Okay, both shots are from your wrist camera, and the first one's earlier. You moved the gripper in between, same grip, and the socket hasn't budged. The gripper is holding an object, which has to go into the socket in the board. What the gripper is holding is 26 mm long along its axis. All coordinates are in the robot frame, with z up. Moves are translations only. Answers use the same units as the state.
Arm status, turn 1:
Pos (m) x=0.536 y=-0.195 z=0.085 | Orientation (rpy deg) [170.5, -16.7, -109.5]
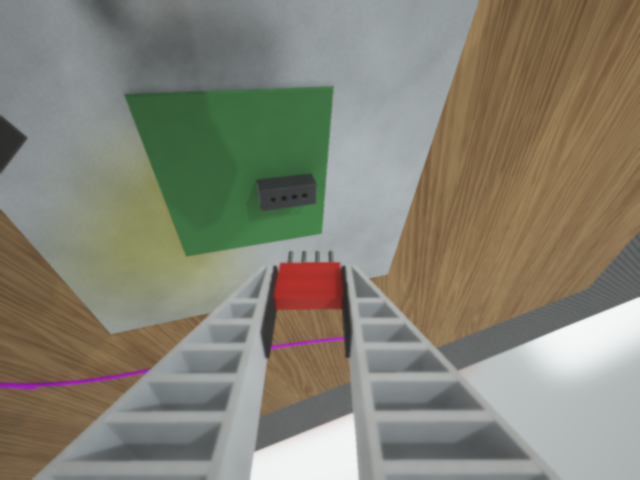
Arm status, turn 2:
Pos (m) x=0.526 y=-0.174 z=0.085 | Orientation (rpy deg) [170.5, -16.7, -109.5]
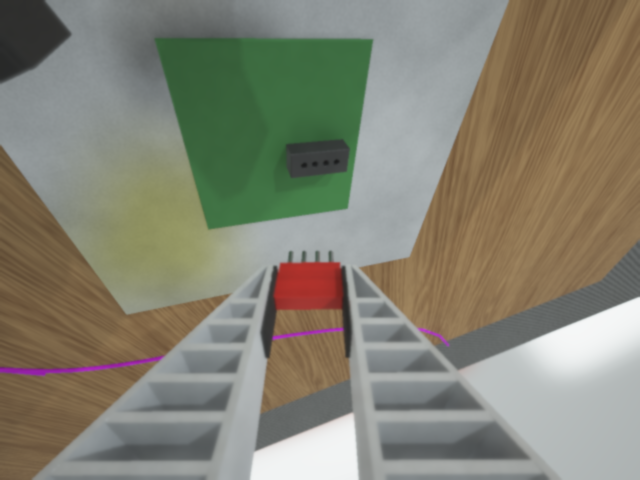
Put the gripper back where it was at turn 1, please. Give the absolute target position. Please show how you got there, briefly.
Now at x=0.526 y=-0.174 z=0.085
Move by x=0.010 y=-0.021 z=0.000
x: 0.526 + 0.010 = 0.536
y: -0.174 - 0.021 = -0.195
z: 0.085 + 0.000 = 0.085
Final answer: x=0.536 y=-0.195 z=0.085
